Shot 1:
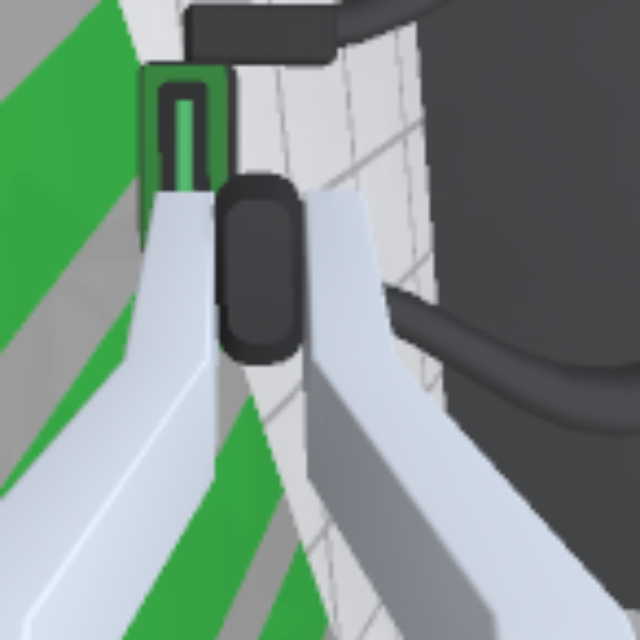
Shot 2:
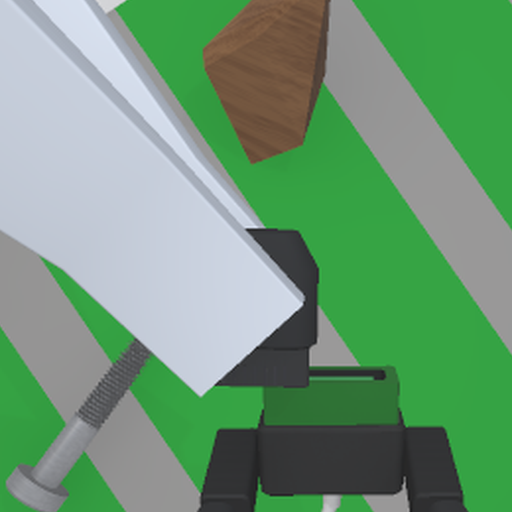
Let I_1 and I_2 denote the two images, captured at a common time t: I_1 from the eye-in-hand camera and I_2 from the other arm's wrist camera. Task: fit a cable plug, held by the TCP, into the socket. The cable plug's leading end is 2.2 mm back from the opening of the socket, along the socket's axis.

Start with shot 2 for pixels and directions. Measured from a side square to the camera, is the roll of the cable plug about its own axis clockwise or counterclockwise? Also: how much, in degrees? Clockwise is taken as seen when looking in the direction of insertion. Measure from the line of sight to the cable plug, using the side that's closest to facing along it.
Clockwise, 5°

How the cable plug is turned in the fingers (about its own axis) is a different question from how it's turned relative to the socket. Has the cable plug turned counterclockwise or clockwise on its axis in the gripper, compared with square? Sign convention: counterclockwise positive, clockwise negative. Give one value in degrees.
1

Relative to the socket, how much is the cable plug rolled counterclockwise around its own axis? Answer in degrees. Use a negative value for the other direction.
1

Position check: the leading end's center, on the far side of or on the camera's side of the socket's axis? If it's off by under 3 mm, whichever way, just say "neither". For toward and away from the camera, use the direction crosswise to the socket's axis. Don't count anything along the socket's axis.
Camera's side

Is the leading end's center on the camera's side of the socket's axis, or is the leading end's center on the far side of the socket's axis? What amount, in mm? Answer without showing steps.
Camera's side, 10 mm

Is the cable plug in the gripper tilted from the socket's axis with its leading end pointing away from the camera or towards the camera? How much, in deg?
0°

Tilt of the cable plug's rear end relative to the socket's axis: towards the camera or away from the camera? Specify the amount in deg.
0°

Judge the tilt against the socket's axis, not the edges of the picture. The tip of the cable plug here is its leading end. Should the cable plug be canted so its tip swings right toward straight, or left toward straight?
Right

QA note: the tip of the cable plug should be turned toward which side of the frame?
Right
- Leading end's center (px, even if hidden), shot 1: [260, 262]
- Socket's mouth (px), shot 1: [184, 158]
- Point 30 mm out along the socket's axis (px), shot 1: [167, 156]
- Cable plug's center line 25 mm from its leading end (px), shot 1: [259, 270]
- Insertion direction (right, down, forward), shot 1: [-0.01, -0.04, 1.00]
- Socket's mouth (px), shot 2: [331, 374]
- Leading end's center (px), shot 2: [251, 381]
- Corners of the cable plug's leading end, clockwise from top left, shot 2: [196, 375], [309, 377], [309, 388], [190, 386]
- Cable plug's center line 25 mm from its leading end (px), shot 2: [248, 240]
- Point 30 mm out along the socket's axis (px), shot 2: [329, 217]
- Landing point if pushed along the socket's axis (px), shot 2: [252, 393]
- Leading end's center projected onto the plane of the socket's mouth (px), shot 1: [260, 261]
